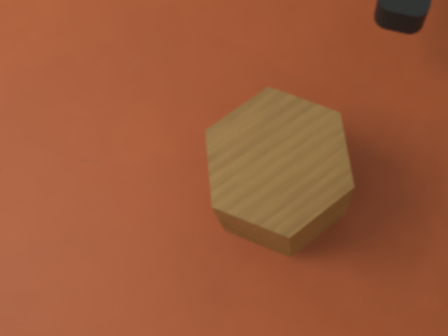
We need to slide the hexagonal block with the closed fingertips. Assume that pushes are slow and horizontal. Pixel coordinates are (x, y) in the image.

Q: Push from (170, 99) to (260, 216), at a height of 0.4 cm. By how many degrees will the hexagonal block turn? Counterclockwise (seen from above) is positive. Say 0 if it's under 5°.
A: 45
